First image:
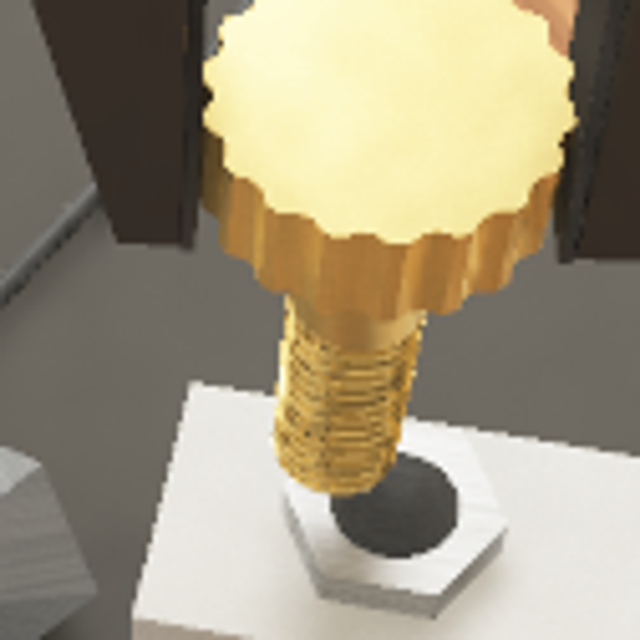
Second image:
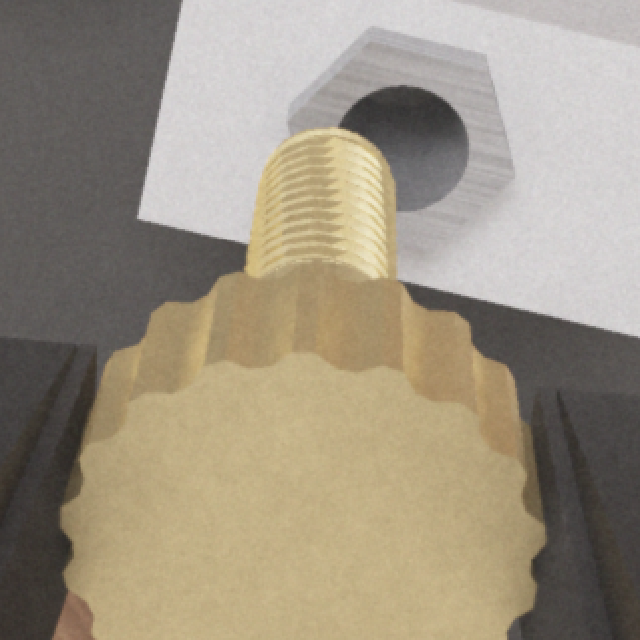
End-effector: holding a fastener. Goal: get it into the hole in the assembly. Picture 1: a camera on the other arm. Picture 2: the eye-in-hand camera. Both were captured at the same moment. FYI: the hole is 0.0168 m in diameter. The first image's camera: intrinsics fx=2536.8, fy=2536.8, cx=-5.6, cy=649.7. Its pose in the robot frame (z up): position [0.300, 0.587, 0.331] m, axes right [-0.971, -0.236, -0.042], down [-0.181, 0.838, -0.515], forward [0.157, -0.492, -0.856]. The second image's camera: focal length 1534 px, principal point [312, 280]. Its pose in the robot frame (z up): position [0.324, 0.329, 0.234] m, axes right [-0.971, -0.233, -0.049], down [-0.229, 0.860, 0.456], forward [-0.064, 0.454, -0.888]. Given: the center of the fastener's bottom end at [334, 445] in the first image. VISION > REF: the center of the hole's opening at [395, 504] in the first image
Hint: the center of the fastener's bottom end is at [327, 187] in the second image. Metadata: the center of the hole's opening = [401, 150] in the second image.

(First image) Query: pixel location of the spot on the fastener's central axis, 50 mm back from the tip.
[373, 191]
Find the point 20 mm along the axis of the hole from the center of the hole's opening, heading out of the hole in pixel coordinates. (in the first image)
[410, 412]
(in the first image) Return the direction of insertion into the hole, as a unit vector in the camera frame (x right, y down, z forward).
[0.04, 0.51, 0.86]
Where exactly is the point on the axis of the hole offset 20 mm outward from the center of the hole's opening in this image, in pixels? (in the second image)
[401, 218]
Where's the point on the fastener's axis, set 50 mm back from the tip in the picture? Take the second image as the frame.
[309, 440]
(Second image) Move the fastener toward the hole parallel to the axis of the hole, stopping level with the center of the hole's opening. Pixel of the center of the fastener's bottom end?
[331, 145]
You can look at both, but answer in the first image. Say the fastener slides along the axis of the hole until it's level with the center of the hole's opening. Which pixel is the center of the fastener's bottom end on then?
[327, 502]
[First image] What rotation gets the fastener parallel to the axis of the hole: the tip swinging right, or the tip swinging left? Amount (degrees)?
Right, 1°
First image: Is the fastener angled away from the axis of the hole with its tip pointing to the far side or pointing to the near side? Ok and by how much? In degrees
Far side, 2°
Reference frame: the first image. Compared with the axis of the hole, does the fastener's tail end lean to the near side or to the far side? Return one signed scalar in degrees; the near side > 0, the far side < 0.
2
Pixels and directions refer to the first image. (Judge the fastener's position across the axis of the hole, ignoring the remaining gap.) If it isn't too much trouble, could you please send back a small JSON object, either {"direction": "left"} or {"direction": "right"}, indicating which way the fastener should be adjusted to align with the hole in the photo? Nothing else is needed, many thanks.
{"direction": "right"}
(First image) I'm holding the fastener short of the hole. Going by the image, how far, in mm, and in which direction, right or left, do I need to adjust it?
8.6 mm, right
